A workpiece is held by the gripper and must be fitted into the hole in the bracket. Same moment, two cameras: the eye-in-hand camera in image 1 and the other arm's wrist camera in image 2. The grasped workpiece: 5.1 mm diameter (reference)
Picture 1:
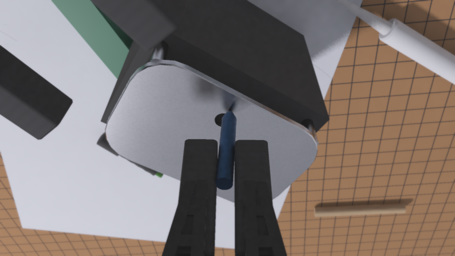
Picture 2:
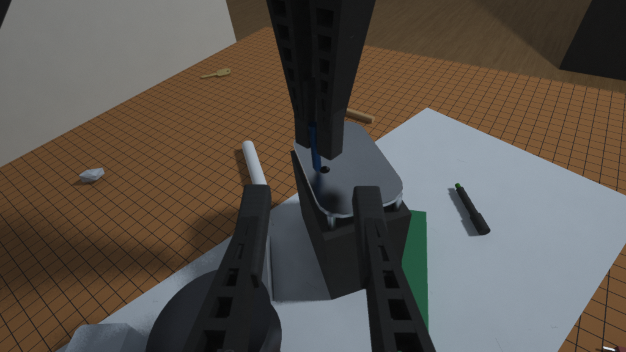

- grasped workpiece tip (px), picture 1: (229,114)
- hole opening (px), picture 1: (223,120)
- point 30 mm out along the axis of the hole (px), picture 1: (221,182)
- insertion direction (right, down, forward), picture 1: [0.01, -0.64, 0.77]
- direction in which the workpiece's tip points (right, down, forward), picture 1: [0.05, -0.62, 0.78]
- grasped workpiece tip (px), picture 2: (317,170)
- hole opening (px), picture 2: (324,169)
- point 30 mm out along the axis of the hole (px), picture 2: (320,128)
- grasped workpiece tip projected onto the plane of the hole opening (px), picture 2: (317,171)
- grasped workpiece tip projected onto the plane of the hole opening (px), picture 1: (229,112)
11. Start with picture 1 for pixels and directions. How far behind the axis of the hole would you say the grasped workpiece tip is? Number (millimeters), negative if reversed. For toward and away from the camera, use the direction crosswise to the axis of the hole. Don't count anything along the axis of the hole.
-3.7
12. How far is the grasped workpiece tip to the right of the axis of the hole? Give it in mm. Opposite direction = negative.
2.3
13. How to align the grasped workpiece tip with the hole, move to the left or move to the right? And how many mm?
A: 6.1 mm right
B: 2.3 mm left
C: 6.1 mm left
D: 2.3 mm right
B
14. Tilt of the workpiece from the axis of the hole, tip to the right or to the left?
right
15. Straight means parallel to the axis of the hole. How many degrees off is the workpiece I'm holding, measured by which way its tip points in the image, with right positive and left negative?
3°
